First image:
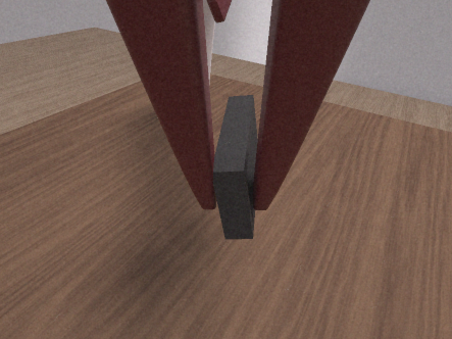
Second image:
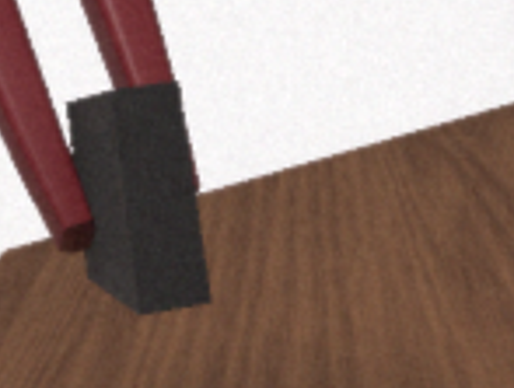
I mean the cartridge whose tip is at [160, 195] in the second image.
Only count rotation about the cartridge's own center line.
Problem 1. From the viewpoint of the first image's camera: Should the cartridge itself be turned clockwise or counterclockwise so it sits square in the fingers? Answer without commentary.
Clockwise
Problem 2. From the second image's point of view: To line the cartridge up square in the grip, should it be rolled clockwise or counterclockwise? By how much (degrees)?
8° counterclockwise
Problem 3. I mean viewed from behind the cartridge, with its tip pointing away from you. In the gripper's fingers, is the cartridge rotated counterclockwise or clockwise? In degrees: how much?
8° counterclockwise
